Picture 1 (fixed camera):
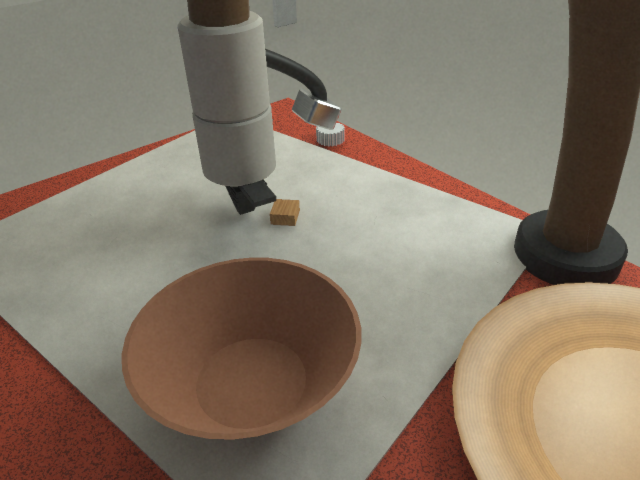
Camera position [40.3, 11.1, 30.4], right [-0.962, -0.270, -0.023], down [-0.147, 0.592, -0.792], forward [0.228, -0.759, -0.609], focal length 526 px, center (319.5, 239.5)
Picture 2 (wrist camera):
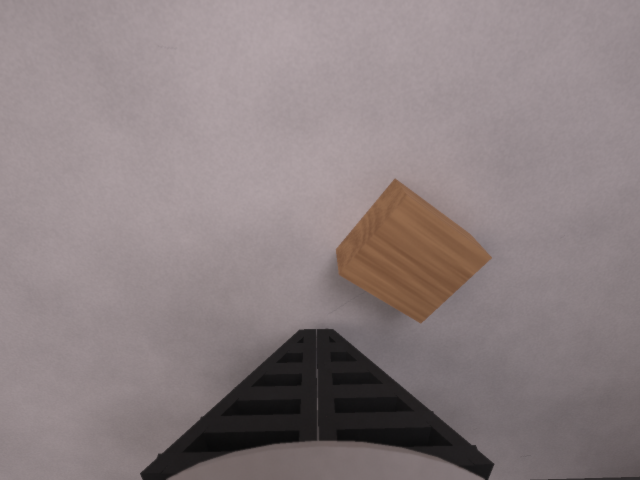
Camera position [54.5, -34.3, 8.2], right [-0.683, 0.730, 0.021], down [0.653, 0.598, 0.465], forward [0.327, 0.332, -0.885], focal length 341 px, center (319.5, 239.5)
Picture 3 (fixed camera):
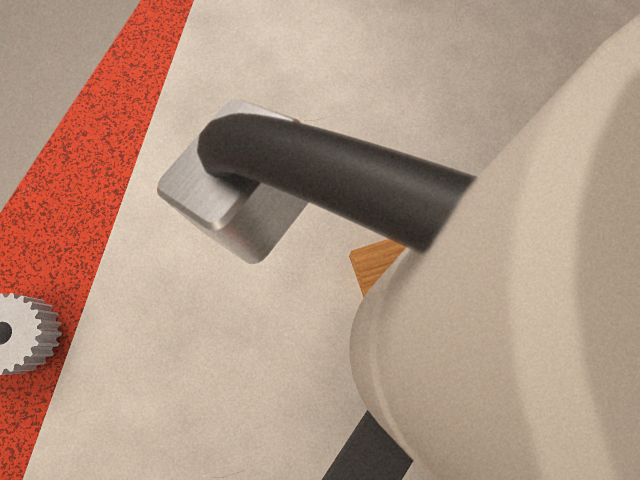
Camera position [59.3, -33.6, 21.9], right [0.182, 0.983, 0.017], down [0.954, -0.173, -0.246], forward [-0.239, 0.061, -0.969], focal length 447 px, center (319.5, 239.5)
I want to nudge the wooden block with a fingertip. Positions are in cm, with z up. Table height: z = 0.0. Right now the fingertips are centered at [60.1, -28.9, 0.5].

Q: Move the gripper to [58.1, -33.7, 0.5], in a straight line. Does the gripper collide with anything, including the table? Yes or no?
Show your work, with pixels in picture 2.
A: Path of the gripper's tip: [316, 348] to [225, 204]
Height above the table: 0.5 cm to 0.5 cm
Nothing is in the way.
Answer: No
